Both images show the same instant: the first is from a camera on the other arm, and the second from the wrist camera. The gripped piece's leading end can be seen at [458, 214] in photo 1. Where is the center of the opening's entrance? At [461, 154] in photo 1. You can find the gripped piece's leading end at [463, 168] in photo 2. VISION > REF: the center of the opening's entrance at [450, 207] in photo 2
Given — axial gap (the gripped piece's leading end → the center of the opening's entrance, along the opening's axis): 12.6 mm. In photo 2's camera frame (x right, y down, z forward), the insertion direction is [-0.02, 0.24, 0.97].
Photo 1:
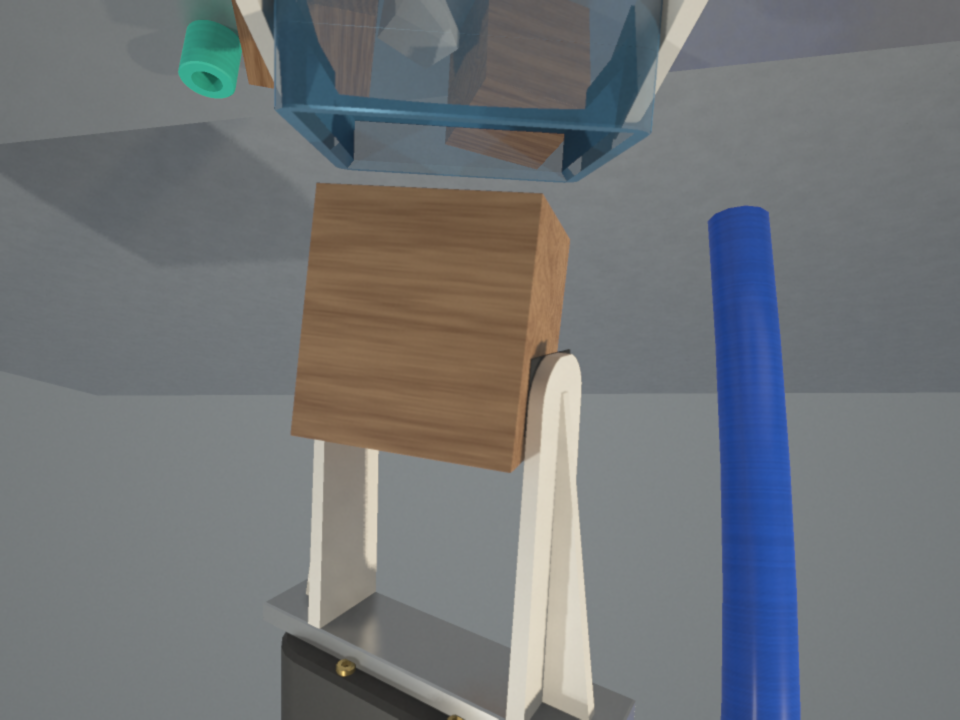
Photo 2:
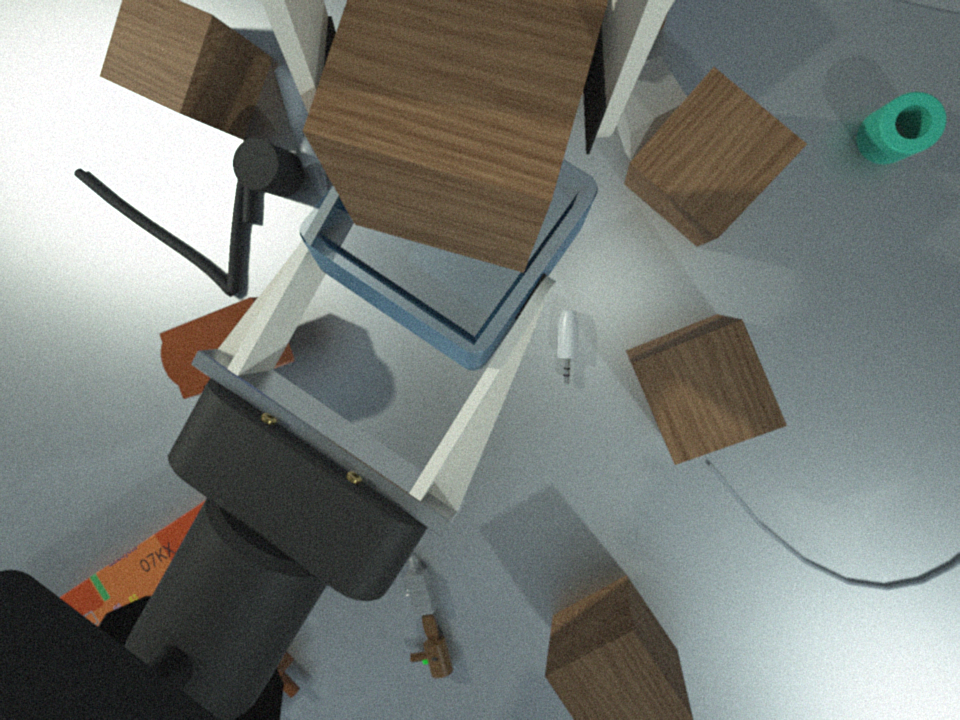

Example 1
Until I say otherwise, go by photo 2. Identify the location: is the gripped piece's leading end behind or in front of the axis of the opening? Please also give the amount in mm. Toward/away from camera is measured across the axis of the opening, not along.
6 mm behind
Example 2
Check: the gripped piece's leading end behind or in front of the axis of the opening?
Behind
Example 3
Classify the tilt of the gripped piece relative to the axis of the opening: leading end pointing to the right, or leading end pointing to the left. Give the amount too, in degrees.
0°
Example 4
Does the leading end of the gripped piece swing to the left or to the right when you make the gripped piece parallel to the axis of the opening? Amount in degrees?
0°
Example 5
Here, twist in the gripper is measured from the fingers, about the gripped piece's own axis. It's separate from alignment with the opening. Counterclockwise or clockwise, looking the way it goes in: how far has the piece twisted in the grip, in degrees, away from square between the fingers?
clockwise, 15 degrees
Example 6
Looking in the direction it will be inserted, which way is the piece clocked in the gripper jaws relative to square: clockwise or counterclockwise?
Clockwise
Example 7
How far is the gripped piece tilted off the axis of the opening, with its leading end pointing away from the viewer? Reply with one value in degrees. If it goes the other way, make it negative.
7
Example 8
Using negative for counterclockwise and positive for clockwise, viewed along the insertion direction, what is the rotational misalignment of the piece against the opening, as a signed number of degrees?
-19°
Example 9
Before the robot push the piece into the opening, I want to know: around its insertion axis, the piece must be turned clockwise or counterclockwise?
Clockwise
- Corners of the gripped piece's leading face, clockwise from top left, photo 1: [316, 182], [542, 193], [570, 239], [402, 228]
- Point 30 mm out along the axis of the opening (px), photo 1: [455, 288]
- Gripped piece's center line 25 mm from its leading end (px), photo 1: [446, 318]
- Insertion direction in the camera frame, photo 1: [0.05, -0.99, -0.14]
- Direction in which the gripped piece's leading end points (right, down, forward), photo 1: [0.11, -0.99, -0.03]
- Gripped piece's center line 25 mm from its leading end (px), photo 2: [463, 124]
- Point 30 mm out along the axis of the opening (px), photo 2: [448, 151]
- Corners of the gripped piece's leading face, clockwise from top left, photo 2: [405, 67], [568, 113], [523, 272], [355, 224]
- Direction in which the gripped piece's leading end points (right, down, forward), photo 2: [-0.02, 0.11, 0.99]
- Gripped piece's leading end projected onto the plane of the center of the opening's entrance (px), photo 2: [463, 190]
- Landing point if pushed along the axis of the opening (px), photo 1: [460, 159]
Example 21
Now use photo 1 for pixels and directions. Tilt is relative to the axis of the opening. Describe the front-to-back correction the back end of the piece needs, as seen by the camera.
Leaning away from the camera
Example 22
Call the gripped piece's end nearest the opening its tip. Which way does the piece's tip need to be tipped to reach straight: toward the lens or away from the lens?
Toward the lens, by 6°.
